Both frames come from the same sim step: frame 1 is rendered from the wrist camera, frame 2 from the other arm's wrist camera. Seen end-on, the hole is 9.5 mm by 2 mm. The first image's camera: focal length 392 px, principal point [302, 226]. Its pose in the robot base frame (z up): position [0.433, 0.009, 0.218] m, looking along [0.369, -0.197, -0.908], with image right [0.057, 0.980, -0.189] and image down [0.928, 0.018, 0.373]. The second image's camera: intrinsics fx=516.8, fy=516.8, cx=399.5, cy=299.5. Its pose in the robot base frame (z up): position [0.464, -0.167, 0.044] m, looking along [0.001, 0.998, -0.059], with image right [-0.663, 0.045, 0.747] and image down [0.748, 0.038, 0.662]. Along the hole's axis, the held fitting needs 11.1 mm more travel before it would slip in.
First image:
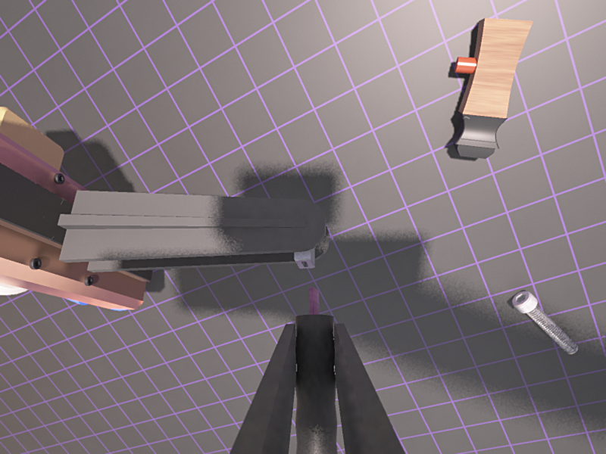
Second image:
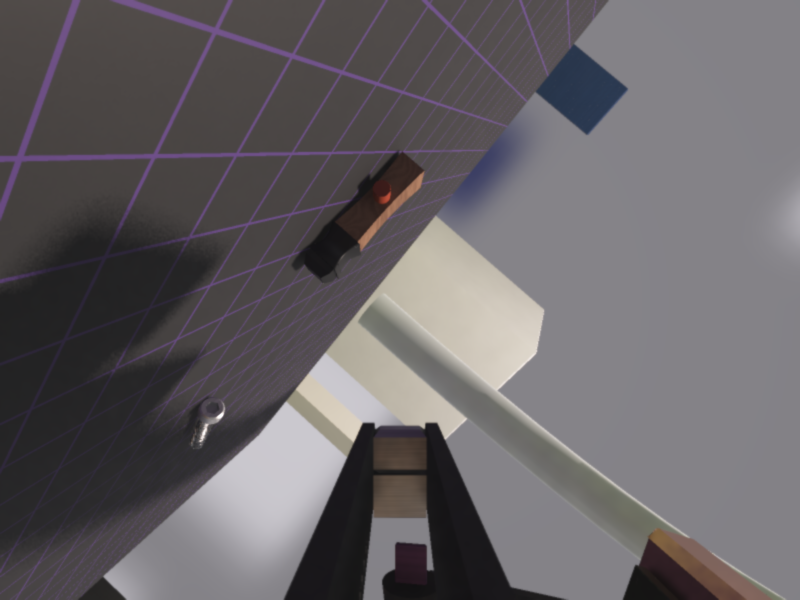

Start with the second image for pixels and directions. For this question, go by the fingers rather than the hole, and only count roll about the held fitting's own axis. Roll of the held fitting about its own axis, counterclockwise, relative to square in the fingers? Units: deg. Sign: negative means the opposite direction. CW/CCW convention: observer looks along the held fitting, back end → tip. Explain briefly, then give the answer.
Across its tip, its midline runs from [395, 543] to [426, 545]
Square in the fingers, that would run from [395, 545] to [426, 543]
So it's rolled about 15° counterclockwise
Final answer: 15
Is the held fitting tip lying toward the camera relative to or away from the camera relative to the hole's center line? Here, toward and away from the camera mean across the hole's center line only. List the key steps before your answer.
The second image: tip at [410, 544], hole at [399, 513]
The first image: tip at [314, 289], hole at [305, 264]
Let g be the gap along the axis, d the offset away from the second image's camera, and s the offset to the right in the second image
s ≈ 3.1 mm
In the second image it looks 8.4 mm out along the axis: 0.9 g - 0.43 d = 8.4
In the first image it looks 3.6 mm across the axis (right is positive): 0.99 d - 0.14 s = 3.6
Solving: g = 11.3 mm, d = 4.1 mm
Final answer: Away
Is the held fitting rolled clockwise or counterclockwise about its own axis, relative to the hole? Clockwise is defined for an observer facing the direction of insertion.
Counterclockwise
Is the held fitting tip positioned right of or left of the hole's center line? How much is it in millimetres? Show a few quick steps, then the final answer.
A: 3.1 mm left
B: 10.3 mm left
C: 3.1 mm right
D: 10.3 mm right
Tip at [410, 544], hole at [399, 513]
Gap along the axis ≈ 11.1 mm
Pushed straight in, it lands at [411, 506]
Its miss has a component of 11.0 px right
Scale that way ≈ 3.56 px/mm
Offset = 11.0 / 3.56 = 3.1 mm
Final answer: C
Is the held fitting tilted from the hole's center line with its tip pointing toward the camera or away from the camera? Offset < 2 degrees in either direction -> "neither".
neither
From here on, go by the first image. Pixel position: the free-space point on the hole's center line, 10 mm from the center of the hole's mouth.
[305, 288]
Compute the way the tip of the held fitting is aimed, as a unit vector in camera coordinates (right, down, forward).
[-0.01, -0.94, 0.34]
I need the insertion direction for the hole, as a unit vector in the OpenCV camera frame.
[-0.01, -0.94, 0.34]
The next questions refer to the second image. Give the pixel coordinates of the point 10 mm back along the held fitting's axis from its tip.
[410, 578]
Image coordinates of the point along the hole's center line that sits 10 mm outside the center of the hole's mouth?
[399, 548]
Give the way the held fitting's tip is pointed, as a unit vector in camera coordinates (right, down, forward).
[0.00, -1.00, -0.05]
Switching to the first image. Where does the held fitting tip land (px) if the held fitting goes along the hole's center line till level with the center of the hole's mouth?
[313, 262]
